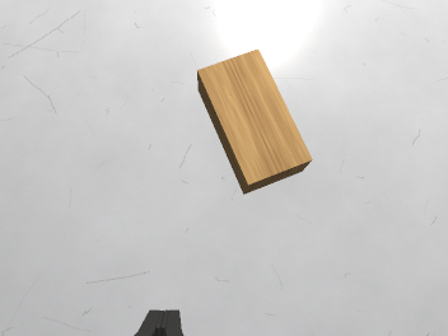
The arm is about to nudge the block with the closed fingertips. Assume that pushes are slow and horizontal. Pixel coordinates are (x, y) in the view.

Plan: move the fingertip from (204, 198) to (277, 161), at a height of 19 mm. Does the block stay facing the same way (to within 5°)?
No.
